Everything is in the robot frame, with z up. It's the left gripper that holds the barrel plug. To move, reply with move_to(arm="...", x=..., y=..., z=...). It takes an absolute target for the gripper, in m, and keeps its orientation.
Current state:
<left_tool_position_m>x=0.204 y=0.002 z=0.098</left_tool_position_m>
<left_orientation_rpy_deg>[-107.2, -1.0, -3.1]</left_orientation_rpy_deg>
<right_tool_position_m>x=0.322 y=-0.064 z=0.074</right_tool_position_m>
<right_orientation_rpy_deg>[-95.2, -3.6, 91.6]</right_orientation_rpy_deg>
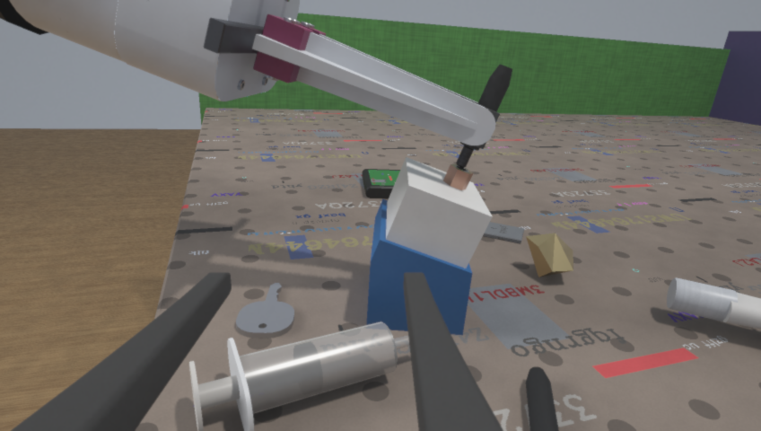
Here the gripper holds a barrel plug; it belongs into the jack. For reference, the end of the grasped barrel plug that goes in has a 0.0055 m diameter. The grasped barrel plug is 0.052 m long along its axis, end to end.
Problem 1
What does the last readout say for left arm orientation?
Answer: [-107.2, -1.0, -3.1]
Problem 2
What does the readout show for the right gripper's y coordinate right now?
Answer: -0.064
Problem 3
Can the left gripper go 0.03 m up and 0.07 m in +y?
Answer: move_to(arm="left", x=0.204, y=0.072, z=0.128)
